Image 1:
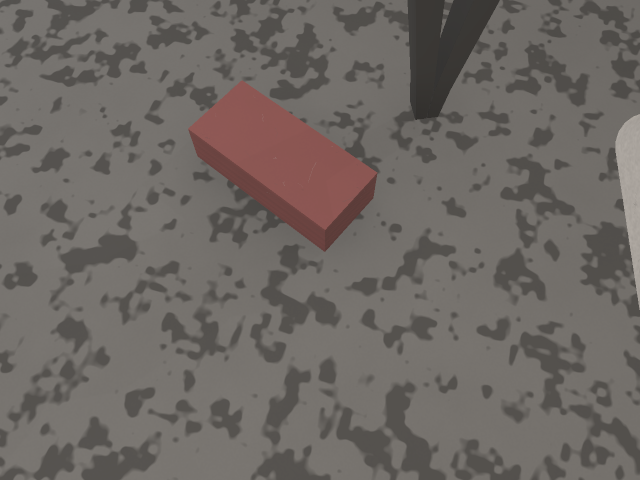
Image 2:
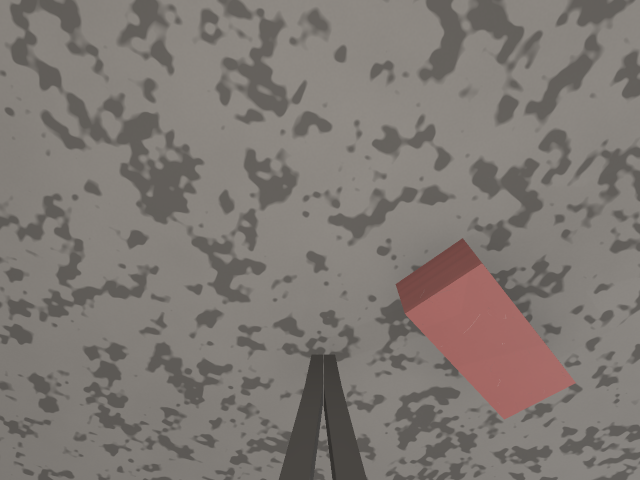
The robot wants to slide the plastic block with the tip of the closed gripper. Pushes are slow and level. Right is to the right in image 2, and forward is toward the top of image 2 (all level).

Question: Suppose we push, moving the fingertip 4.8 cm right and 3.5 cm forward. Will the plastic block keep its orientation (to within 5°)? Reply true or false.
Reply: false

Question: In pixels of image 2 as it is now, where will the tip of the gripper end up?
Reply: (454, 292)

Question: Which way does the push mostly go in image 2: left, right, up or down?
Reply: right
